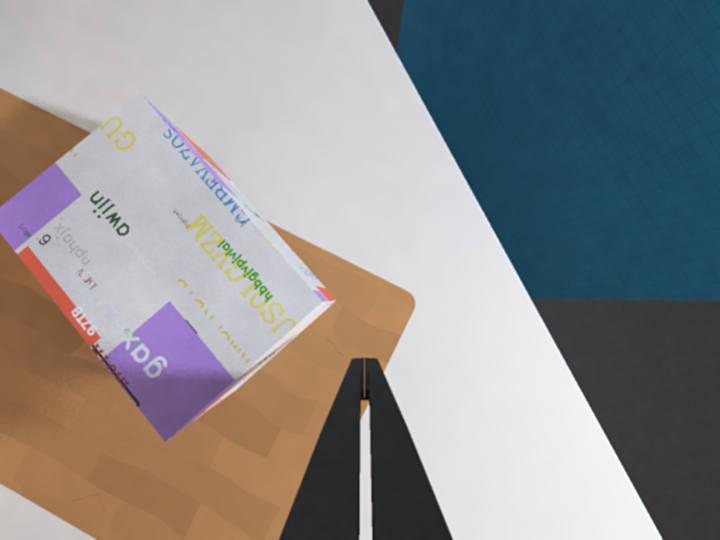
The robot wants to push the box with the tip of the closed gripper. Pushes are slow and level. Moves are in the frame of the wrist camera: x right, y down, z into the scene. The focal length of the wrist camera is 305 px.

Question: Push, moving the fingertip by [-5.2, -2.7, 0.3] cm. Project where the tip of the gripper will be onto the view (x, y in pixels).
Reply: [261, 307]

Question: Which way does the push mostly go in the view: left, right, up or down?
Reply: left

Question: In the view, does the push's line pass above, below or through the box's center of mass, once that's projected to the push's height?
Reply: Through it

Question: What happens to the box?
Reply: It slides along with almost no turn.

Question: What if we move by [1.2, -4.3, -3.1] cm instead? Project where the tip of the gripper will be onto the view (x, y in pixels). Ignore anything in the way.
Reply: [396, 278]

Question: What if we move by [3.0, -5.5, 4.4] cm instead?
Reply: [410, 255]
